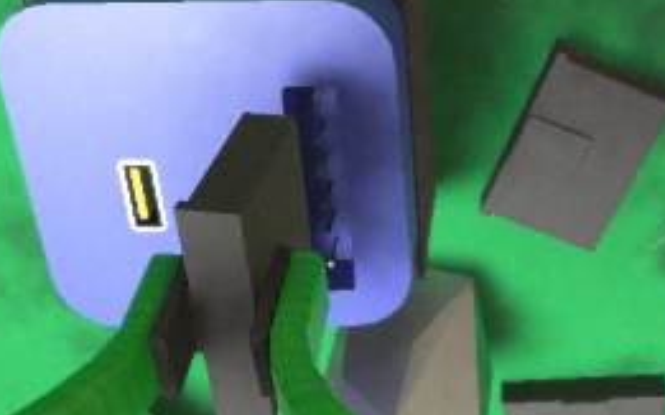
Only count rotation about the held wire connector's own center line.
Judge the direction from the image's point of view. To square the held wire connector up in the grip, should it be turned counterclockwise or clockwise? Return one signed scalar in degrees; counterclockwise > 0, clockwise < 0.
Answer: 2

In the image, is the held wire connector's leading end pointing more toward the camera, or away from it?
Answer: away
